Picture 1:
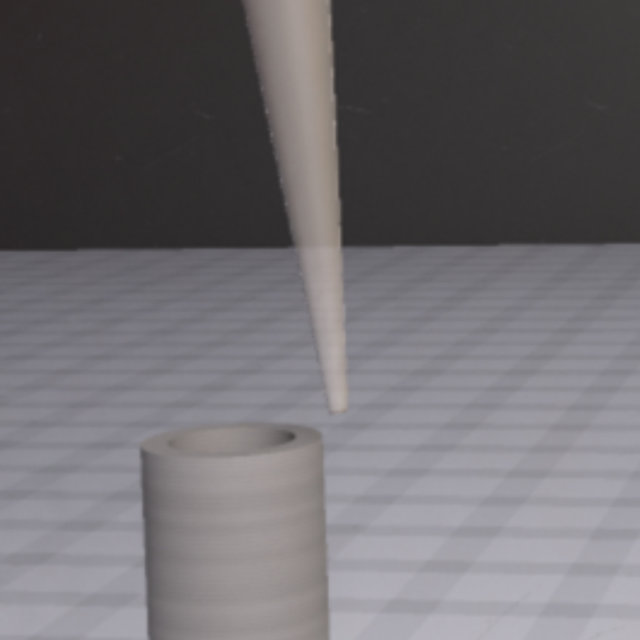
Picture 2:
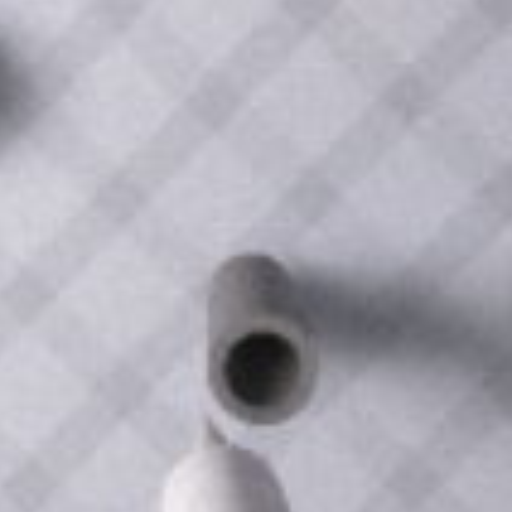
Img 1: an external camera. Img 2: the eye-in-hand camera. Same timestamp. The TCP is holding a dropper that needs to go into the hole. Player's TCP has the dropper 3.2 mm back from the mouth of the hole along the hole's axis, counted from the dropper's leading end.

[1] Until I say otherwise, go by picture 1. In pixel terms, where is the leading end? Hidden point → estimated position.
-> (338, 411)
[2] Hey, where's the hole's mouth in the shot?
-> (231, 439)
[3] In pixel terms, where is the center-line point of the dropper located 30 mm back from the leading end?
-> (300, 111)
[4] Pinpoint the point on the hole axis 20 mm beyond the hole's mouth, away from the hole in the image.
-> (224, 242)
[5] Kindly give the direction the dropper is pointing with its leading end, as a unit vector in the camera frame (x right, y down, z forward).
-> [0.12, 0.99, 0.05]
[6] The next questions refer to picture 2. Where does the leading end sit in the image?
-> (205, 419)
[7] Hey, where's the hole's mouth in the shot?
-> (262, 369)
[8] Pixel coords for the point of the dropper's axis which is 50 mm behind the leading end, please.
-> (223, 505)
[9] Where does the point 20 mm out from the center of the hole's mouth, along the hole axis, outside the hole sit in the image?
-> (267, 403)
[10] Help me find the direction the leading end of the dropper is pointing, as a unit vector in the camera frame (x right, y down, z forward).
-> [-0.03, 0.05, 1.00]
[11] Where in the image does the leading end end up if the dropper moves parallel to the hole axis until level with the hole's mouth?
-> (205, 414)
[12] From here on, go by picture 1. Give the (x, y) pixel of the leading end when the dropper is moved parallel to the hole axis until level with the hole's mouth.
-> (339, 443)
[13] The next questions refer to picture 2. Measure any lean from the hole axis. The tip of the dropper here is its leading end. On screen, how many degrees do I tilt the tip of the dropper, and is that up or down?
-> 4°, up
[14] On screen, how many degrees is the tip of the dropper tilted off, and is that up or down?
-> 4°, down
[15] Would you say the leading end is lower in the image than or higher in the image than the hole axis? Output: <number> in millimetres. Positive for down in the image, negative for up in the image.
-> 7
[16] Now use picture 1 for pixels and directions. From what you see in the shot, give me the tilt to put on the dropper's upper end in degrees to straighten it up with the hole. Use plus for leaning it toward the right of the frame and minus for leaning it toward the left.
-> 5°
